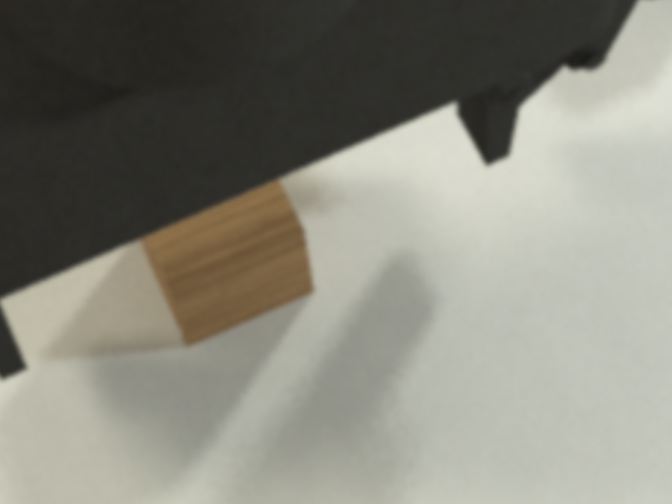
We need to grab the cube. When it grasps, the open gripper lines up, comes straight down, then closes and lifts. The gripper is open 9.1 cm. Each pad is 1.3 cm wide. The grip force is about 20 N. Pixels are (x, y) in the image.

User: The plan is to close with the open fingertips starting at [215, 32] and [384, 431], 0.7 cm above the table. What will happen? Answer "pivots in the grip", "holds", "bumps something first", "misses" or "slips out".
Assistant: holds
